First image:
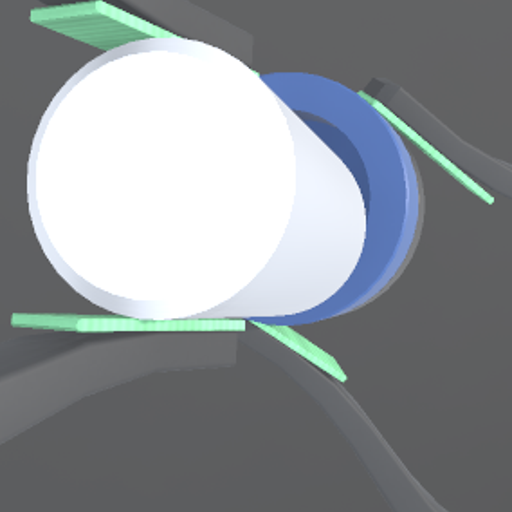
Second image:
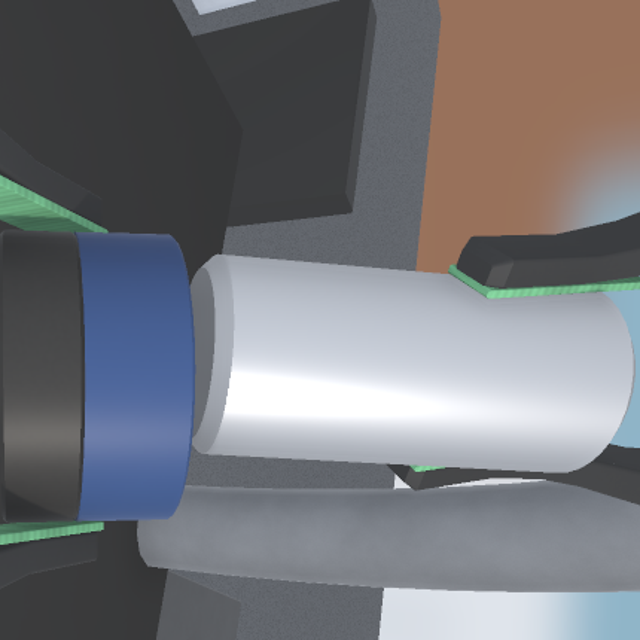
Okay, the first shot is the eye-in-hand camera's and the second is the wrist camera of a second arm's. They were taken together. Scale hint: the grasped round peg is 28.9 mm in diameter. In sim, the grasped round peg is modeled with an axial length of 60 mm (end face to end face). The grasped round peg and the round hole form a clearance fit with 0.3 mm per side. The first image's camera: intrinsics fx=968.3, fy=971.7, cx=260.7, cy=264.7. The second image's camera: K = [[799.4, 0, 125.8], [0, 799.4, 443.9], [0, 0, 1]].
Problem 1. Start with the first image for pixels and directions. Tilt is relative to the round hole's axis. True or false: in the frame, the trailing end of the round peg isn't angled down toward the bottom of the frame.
True
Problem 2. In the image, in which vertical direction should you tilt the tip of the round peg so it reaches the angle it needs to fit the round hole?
Up
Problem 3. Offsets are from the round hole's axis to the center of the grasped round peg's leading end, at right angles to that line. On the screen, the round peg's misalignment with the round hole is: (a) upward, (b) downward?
(b) downward
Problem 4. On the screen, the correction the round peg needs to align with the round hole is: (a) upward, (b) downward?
(a) upward
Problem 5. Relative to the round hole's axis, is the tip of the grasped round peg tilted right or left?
left
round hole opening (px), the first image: (281,198)
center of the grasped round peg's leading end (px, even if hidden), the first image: (277,225)
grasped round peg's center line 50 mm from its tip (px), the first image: (182,187)
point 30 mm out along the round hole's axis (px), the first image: (226,184)
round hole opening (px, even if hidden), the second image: (165,378)
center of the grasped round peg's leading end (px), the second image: (194,354)
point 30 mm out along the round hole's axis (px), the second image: (356,379)
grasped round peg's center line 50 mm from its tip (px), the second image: (512,376)
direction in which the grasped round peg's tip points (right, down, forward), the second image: [-0.99, -0.05, -0.13]
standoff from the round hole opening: 3.8 mm
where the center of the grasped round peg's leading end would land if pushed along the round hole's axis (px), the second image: (168,354)
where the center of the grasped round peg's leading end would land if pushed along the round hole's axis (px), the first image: (283,226)
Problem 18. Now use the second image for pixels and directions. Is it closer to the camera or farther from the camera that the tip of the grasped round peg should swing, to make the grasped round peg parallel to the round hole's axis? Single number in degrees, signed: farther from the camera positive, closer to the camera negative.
-1
